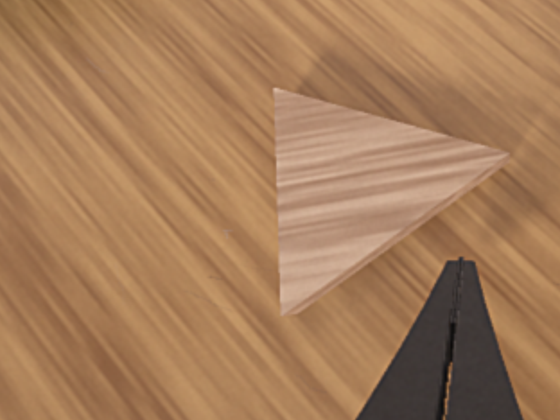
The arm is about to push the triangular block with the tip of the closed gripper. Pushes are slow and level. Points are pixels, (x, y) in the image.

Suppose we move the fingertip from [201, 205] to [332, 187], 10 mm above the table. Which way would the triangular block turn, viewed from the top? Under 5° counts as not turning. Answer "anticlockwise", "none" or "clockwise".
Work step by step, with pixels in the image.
In the image, it goes mostly right.
The center of mass is at [361, 183].
The push's line passes through the center of mass.
Pushing right, through the center of mass, slides it with almost no turn.
Answer: none
